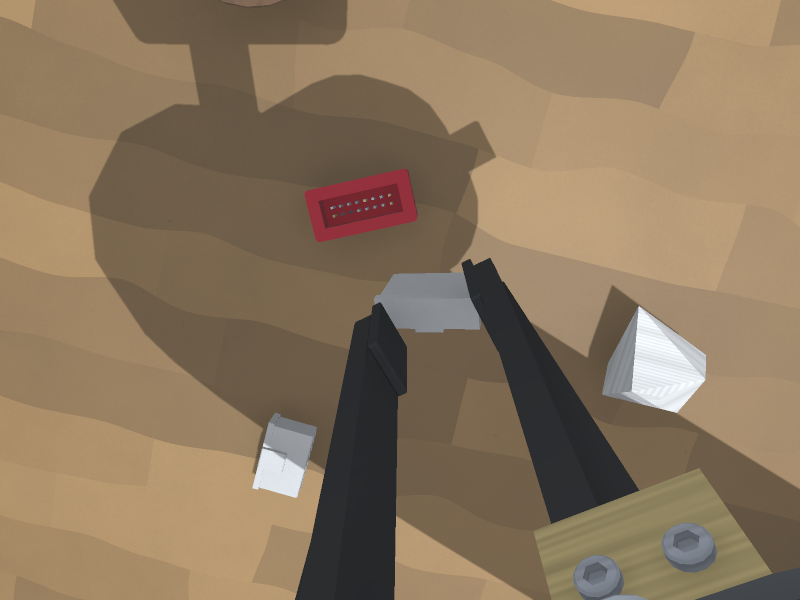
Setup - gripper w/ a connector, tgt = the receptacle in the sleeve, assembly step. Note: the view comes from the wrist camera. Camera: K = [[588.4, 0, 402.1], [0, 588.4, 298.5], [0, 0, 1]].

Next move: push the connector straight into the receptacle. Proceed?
Not yet. Tilt the connector's tail end 12 degrees right and 15 degrees up in the image, pivoting on its leading end. Turn it 7 degrees counterclockwise, as seen from its tail end. Move the connector 23 mm left and 18 mm up in the image. Then guide it straight in.
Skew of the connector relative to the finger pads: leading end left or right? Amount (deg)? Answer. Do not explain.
Right, 15 degrees
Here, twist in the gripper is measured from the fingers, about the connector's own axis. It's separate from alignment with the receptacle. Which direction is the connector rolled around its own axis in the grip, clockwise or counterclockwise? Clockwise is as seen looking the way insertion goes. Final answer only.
Clockwise
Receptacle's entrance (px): (360,206)
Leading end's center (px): (439,285)
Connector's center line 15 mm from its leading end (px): (426,313)
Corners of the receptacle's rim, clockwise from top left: (318,200), (397,183), (403,211), (325,228)
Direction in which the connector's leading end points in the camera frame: [0.26, -0.45, 0.86]
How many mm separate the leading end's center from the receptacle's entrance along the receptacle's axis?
Unclear from nearly end-on: about 21 to 39 mm. A side view would settle it.
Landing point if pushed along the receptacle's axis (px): (438,268)
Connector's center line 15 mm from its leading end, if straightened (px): (440,298)
